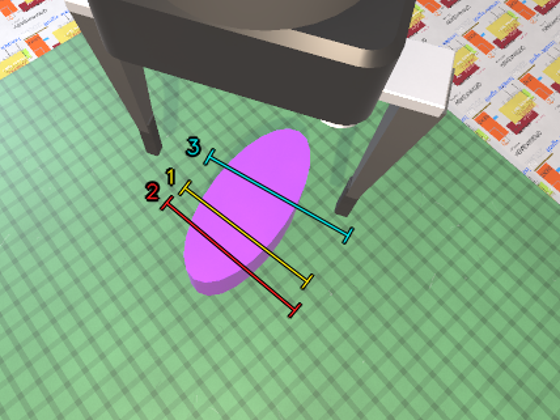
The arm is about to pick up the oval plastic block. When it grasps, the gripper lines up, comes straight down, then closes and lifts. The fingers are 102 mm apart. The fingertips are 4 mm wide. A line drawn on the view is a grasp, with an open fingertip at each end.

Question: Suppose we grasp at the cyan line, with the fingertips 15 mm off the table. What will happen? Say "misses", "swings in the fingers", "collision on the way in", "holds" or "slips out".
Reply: holds
